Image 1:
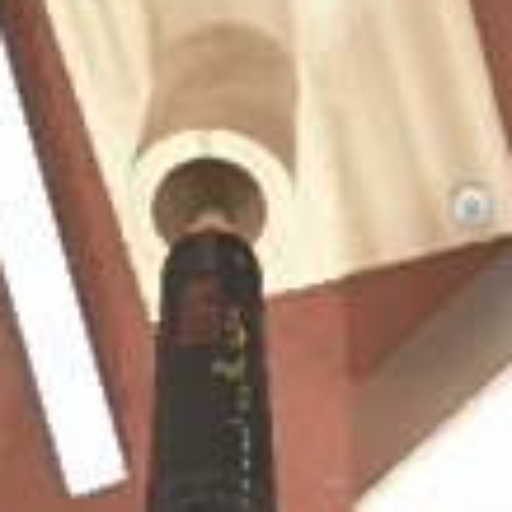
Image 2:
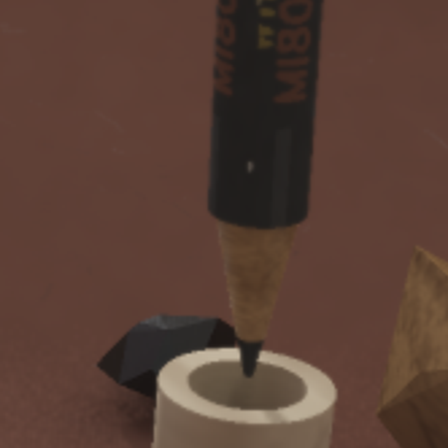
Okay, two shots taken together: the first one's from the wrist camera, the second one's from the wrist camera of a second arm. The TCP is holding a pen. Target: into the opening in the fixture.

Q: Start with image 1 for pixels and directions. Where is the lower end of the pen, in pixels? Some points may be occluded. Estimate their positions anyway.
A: [211, 209]
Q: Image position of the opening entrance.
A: [209, 210]
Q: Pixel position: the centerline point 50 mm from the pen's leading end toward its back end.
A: [211, 464]
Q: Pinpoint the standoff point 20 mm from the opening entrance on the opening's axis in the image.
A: [196, 299]
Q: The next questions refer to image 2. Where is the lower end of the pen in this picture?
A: [248, 375]
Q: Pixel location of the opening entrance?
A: [247, 384]
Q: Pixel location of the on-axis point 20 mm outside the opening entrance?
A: [269, 178]
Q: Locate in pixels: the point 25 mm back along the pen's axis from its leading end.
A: [263, 113]
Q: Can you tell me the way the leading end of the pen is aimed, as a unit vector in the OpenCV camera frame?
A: [-0.11, 0.90, 0.43]
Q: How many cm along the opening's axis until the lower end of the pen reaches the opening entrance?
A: 0.13 cm
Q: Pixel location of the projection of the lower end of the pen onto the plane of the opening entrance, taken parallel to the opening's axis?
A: [247, 387]
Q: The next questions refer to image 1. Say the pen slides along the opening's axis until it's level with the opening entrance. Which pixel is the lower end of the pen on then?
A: [212, 204]
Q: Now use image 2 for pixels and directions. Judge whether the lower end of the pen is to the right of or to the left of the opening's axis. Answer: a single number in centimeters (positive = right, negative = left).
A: 0.00
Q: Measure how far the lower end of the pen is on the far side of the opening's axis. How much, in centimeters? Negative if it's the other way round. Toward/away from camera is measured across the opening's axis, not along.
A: -0.07
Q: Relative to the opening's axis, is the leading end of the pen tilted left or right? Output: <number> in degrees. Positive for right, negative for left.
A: 2
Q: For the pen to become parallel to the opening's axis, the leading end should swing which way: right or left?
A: Left
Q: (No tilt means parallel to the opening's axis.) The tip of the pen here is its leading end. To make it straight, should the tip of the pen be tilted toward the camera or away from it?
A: The tip should be tilted 2° toward the camera.
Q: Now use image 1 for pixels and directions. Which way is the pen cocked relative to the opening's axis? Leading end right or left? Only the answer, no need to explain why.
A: Left
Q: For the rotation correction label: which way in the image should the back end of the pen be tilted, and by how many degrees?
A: Left, 3°
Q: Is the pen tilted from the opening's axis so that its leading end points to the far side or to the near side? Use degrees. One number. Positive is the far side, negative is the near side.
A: 2
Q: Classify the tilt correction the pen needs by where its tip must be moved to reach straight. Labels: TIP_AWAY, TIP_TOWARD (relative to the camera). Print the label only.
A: TIP_TOWARD
